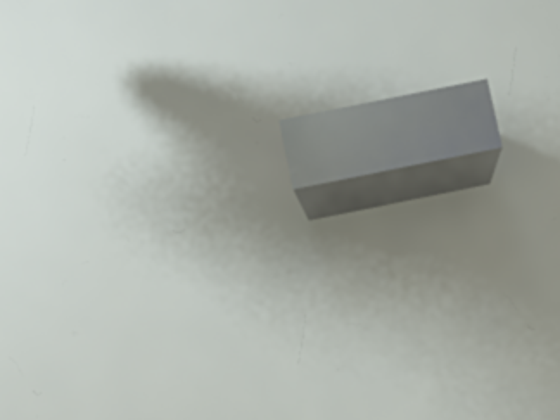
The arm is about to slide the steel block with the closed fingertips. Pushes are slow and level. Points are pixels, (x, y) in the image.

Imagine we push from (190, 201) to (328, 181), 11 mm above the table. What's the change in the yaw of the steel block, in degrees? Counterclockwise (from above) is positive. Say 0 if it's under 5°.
0
